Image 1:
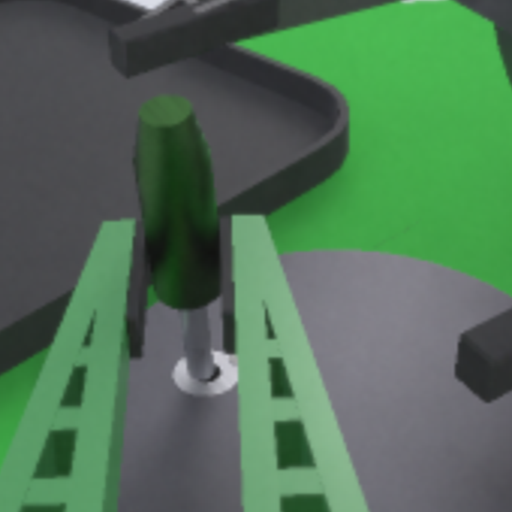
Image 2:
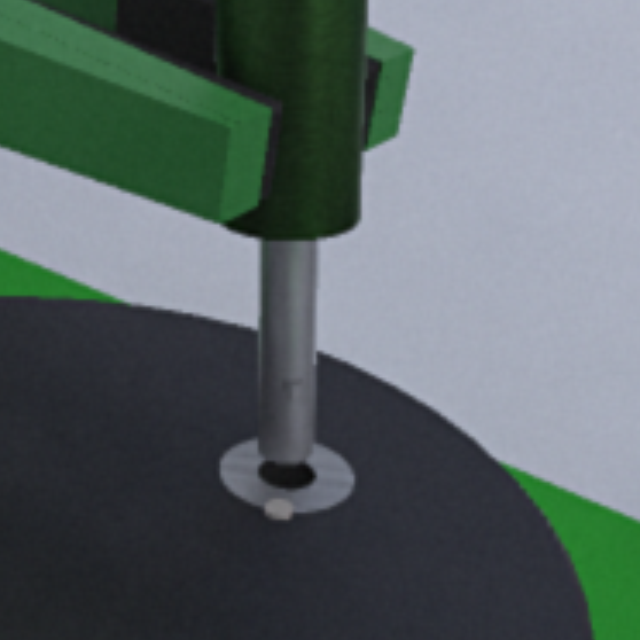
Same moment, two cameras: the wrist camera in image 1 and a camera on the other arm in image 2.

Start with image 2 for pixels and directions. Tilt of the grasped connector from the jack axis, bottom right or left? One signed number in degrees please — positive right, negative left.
5
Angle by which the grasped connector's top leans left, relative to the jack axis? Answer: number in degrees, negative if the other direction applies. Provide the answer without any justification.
5
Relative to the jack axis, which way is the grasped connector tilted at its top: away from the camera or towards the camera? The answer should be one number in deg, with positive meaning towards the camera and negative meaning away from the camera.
-5
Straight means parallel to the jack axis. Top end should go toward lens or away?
toward
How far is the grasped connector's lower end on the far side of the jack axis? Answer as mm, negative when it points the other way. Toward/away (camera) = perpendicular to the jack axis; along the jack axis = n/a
1.0
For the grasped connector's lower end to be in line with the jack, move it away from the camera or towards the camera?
Towards
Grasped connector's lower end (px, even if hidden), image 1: [201, 372]
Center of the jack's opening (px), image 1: [206, 372]
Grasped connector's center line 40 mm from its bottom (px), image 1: [171, 155]
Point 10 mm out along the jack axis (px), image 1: [202, 319]
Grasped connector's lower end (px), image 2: [286, 457]
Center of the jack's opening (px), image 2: [286, 473]
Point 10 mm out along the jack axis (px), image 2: [301, 352]
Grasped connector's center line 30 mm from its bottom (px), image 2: [291, 32]
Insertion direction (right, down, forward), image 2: [-0.09, 0.82, 0.57]
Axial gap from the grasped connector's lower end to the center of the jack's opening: 0.7 mm
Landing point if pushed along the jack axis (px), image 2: [285, 466]
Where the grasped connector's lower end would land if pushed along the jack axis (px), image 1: [201, 376]
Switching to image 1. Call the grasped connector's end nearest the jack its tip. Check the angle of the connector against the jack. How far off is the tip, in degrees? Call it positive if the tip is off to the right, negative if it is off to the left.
+2°
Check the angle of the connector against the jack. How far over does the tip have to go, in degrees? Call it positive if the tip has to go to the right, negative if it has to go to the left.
-2°
